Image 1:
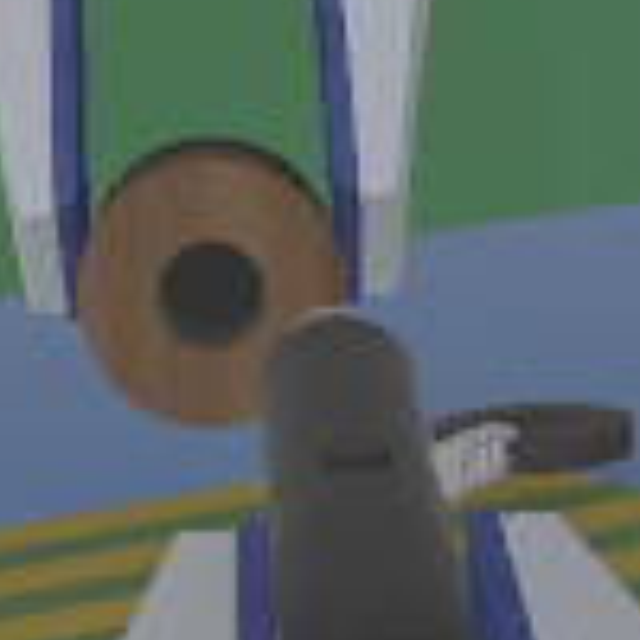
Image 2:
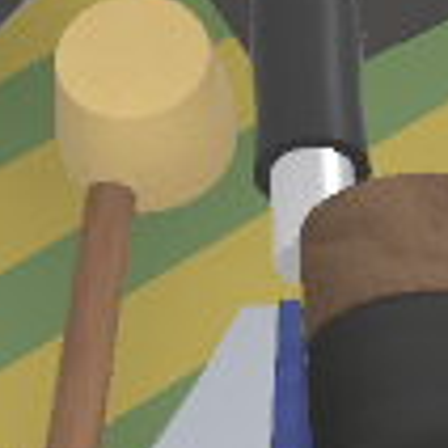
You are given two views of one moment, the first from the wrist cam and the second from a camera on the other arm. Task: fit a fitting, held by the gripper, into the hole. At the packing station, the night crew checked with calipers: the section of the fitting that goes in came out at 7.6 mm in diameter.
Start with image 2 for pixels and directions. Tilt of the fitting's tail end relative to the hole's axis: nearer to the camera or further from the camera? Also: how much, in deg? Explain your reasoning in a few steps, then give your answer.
Tip at (316, 263)
20 mm back along its center line: (307, 90)
If it were straight, that would be at (305, 78)
The difference has a component of 11.7 px further from the camera
At about 6.09 px/mm, that's 11.7 / 6.09 = 1.9 mm
Its tail end leans asin(1.9 / 20) = 5° that way, so its tip points nearer to the camera
Answer: 5 degrees further
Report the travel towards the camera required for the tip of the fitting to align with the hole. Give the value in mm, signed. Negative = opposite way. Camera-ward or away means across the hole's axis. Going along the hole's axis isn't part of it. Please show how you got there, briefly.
Tip at (316, 263), hole at (411, 232)
Gap along the axis ≈ 0.4 mm
Pushed straight in, it lands at (316, 268)
Its miss has a component of 28.2 px further from the camera
Scale that way ≈ 5.8 px/mm
Offset = 28.2 / 5.8 = 4.9 mm
Answer: 4.9
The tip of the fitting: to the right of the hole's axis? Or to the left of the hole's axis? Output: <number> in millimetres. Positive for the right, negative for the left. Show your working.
Tip at (316, 263), hole at (411, 232)
Gap along the axis ≈ 0.4 mm
Pushed straight in, it lands at (316, 268)
Its miss has a component of 96.9 px to the left
Scale that way ≈ 11.47 px/mm
Offset = 96.9 / 11.47 = 8.4 mm
Answer: -8.4
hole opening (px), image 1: (211, 295)
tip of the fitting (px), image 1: (332, 356)
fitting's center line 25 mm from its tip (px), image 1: (346, 448)
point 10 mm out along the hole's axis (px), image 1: (211, 313)
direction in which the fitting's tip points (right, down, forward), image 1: [0.03, -0.21, 0.98]
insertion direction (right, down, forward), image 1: [0.03, -0.11, 0.99]
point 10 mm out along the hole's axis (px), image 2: (402, 136)
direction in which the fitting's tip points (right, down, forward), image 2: [0.03, 0.78, -0.63]
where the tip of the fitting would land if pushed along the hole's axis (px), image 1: (332, 355)
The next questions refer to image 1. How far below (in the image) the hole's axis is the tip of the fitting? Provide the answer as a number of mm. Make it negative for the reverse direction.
4.4
